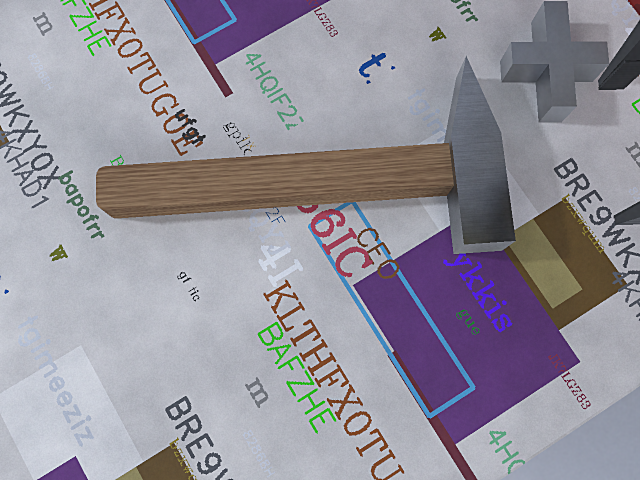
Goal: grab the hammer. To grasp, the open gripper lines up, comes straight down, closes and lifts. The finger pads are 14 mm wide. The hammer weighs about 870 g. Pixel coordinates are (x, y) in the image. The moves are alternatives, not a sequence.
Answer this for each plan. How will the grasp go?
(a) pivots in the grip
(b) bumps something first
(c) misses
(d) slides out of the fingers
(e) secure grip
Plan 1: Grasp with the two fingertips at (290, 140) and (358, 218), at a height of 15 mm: a
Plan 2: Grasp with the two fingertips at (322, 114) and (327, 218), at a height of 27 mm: c
